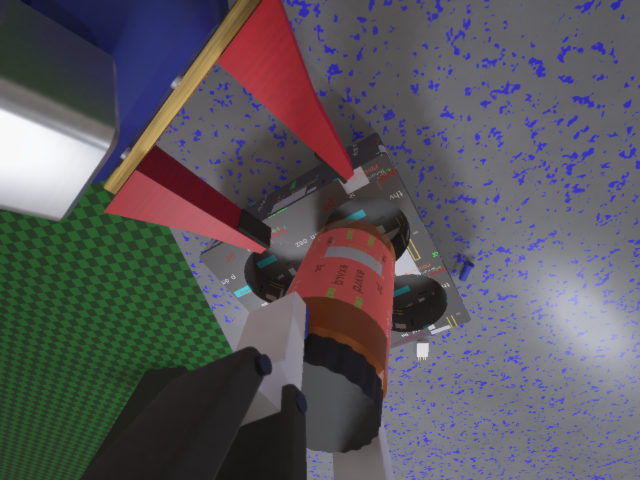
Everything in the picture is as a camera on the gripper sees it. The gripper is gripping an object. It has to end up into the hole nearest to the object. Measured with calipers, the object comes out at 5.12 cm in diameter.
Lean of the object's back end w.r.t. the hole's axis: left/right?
Left

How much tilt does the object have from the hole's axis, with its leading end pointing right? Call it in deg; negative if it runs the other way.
10

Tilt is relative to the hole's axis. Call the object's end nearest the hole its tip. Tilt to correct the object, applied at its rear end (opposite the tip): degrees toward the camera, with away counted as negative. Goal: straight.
-2°

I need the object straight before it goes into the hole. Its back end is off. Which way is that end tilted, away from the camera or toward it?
Toward the camera.

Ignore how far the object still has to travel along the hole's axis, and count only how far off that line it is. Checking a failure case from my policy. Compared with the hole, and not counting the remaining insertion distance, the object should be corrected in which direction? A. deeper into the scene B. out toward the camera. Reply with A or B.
B

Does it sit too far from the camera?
Yes.
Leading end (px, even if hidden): [352, 255]
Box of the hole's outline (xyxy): [323, 197, 410, 271]
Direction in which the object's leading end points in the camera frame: [0.23, -0.48, 0.85]
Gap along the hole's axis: 0.015 m
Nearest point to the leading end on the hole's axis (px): [367, 249]
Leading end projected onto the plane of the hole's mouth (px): [351, 243]
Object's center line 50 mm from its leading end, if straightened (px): [355, 313]
